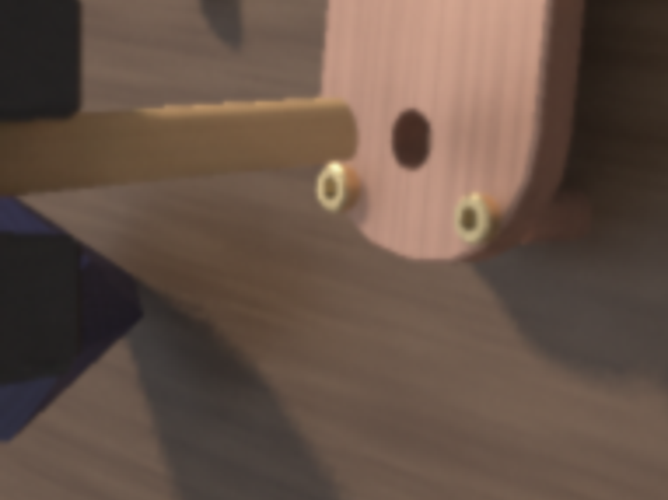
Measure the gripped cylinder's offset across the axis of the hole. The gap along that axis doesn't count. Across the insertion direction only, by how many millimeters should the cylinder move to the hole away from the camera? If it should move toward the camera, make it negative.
+1.1 mm
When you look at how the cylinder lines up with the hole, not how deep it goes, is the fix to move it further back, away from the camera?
Yes
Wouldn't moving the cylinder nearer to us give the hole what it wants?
No
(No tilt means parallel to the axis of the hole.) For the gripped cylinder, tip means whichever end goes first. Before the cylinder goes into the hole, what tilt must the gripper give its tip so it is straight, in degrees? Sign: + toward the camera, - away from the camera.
-7.5°
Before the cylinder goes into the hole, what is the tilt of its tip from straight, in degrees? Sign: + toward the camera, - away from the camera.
+7.5°
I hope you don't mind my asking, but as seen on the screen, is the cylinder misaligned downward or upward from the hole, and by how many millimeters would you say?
Upward, 0.7 mm
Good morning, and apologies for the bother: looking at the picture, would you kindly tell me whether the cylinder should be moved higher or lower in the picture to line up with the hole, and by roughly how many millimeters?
Lower, by 0.7 mm
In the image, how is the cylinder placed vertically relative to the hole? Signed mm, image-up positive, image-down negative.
+0.7 mm
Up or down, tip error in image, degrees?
Up 7.8°
